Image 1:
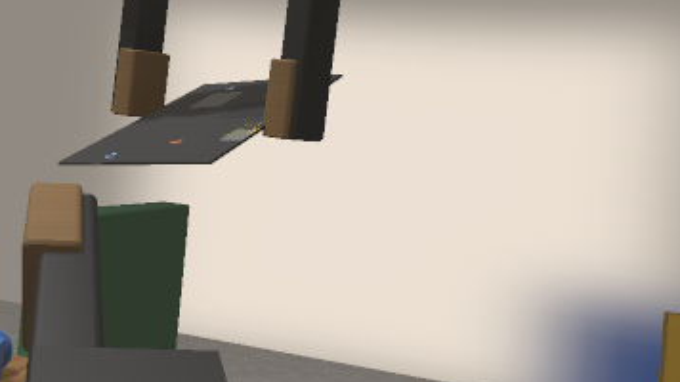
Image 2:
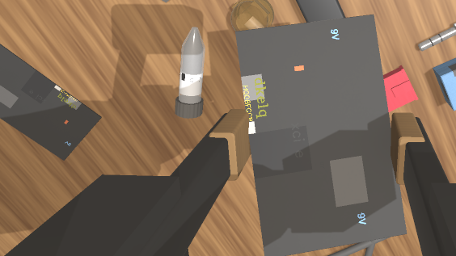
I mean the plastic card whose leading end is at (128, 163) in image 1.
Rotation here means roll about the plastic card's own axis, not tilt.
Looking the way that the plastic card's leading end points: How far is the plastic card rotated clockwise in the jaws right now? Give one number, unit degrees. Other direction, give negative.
+6
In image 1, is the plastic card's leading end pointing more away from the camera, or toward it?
toward
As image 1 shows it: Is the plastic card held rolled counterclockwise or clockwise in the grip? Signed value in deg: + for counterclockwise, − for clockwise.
+6
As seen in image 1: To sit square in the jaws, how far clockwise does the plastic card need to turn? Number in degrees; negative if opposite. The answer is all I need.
+6
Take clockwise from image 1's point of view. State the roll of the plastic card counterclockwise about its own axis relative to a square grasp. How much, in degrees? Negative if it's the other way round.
+6
